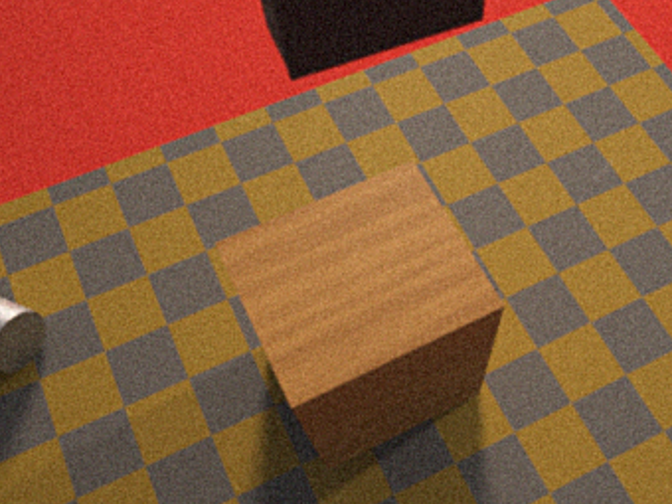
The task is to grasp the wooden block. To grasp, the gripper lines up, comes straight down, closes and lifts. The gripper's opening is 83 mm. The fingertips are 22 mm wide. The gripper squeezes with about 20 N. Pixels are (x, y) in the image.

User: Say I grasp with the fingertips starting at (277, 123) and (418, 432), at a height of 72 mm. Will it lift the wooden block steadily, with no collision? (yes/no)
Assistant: no
